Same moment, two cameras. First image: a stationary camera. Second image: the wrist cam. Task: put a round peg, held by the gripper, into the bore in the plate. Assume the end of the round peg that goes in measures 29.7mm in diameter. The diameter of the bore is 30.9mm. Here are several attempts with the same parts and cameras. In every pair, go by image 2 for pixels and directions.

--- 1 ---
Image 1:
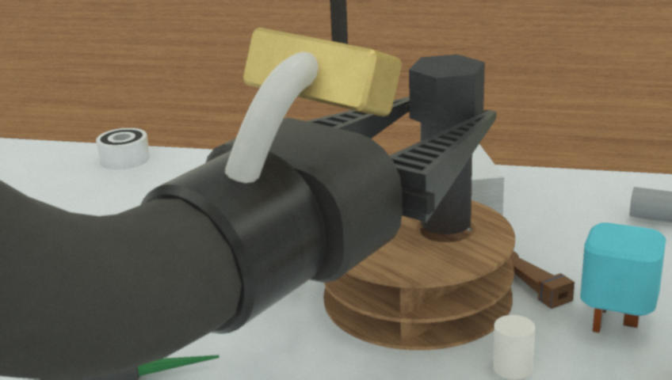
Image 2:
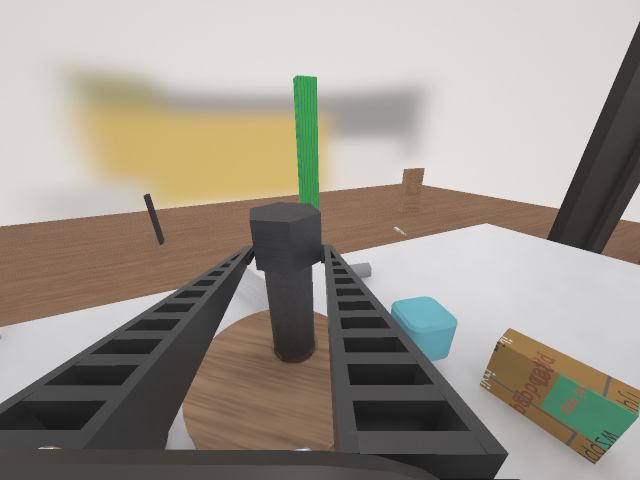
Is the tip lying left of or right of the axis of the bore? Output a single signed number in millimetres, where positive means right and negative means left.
0.0

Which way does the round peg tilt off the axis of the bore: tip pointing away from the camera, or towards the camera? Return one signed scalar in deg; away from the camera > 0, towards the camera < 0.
0

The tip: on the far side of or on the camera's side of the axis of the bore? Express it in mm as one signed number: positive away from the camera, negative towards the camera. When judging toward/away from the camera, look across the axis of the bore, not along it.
0.0
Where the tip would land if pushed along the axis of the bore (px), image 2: [294, 344]
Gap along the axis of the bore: 3.7 mm

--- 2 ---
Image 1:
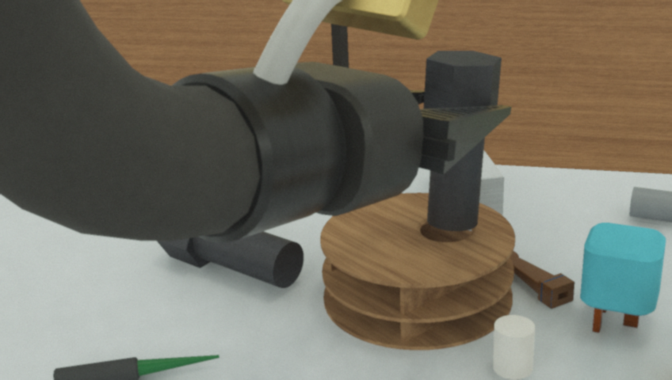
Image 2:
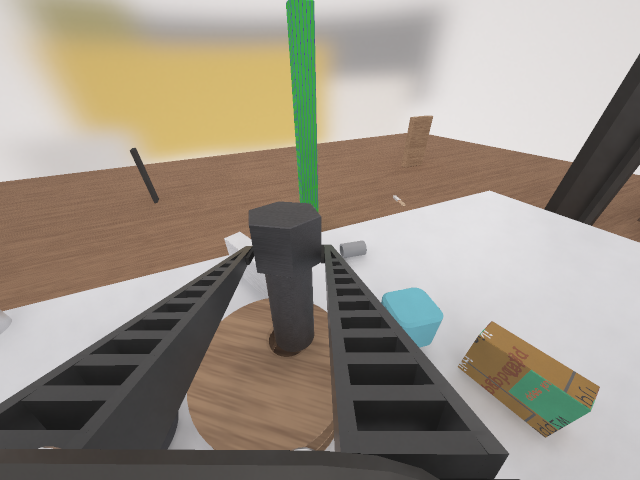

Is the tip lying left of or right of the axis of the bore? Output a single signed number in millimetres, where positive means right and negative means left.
+5.1

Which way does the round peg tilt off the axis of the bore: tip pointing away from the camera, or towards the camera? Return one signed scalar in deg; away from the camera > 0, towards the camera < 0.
-6

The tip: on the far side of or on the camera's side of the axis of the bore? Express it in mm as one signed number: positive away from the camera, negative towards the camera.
-3.8
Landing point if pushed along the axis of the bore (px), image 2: [295, 340]
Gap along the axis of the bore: 7.3 mm

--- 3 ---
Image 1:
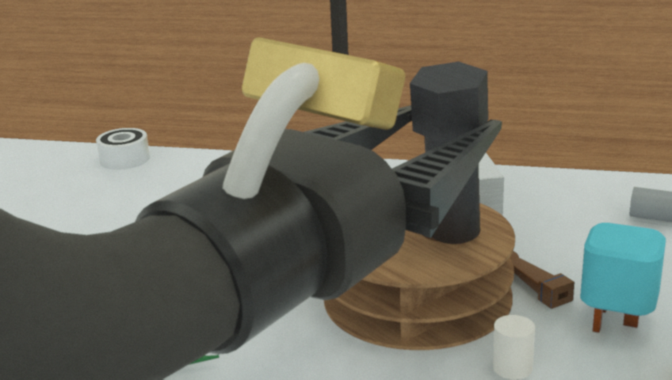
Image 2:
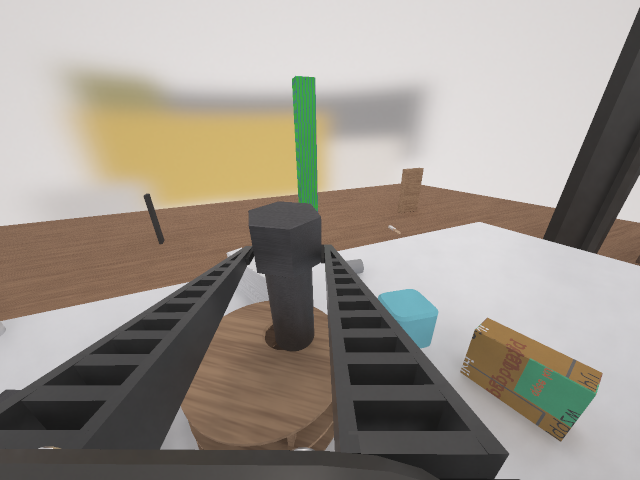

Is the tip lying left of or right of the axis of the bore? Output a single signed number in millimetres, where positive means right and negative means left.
+7.7

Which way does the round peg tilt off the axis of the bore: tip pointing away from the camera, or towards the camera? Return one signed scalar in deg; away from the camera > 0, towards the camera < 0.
+5

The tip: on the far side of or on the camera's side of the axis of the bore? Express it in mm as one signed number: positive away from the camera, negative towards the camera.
-5.8
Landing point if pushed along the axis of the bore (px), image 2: [295, 337]
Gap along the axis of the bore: 3.1 mm

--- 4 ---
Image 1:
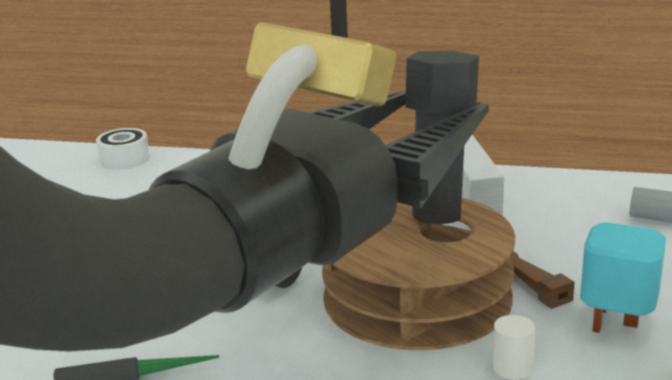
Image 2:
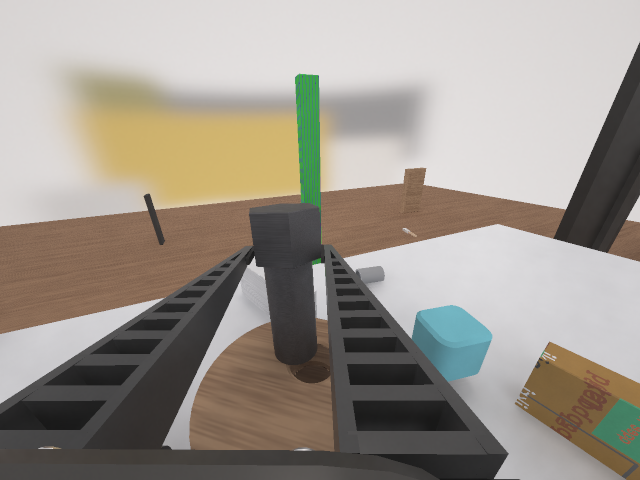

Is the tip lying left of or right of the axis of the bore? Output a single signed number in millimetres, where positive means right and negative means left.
-10.5

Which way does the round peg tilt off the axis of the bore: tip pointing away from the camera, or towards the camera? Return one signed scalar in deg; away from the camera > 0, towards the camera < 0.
-7

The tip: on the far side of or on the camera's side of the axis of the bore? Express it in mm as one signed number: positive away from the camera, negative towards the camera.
+9.2
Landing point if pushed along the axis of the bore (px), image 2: [296, 350]
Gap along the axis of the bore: 2.0 mm

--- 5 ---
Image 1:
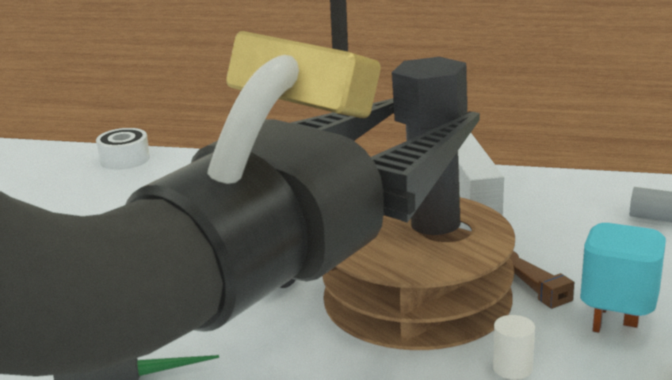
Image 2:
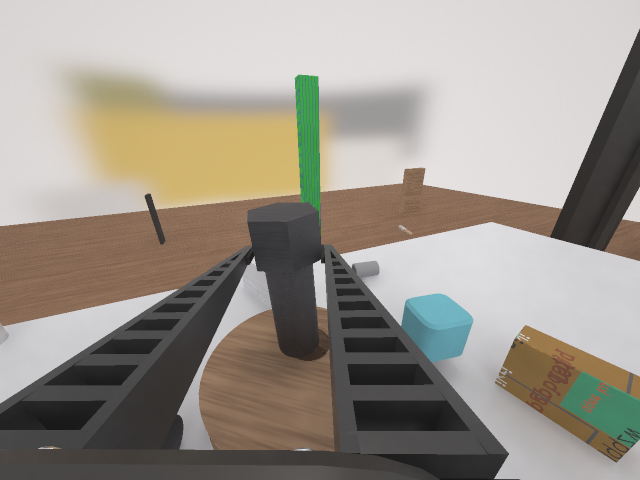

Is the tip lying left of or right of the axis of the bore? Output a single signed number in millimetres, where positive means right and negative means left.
-7.1

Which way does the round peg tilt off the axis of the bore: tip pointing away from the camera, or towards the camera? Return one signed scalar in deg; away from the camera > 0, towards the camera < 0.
0

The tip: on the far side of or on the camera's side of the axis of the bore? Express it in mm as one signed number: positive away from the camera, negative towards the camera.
+1.0
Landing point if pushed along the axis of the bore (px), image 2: [299, 341]
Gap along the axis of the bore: 0.8 mm
